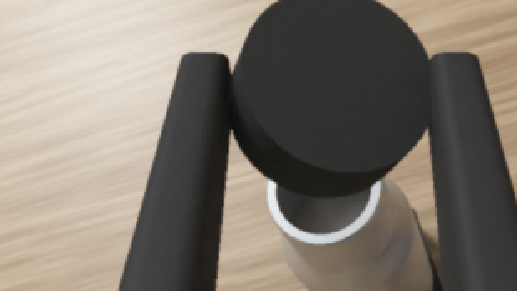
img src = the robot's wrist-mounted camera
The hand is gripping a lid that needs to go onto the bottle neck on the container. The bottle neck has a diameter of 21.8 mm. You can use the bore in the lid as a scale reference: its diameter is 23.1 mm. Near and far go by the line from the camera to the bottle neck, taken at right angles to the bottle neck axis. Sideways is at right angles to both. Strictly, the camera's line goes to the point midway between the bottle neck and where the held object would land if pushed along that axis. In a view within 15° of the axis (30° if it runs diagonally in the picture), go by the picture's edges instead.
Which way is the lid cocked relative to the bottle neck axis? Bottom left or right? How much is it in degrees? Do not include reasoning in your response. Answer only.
23° left
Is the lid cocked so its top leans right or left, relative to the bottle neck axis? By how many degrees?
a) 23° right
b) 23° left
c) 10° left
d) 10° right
a
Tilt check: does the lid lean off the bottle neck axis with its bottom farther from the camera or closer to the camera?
farther
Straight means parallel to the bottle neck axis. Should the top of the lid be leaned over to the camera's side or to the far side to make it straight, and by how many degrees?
To the far side, 14 degrees.
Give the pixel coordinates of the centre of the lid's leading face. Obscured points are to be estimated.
(318, 109)
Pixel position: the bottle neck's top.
(323, 187)
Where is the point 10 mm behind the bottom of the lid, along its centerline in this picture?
(337, 80)
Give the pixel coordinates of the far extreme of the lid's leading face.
(285, 28)
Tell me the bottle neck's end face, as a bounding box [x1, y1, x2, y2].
[267, 135, 380, 243]
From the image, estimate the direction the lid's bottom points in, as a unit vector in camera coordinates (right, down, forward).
[-0.27, 0.37, 0.89]
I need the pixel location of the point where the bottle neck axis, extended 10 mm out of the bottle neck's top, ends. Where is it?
(311, 167)
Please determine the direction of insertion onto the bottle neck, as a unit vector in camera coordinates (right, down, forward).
[0.19, 0.41, 0.89]
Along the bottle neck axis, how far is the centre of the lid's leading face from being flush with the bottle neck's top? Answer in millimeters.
32 mm
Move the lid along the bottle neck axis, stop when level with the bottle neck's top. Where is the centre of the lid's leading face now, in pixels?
(354, 184)
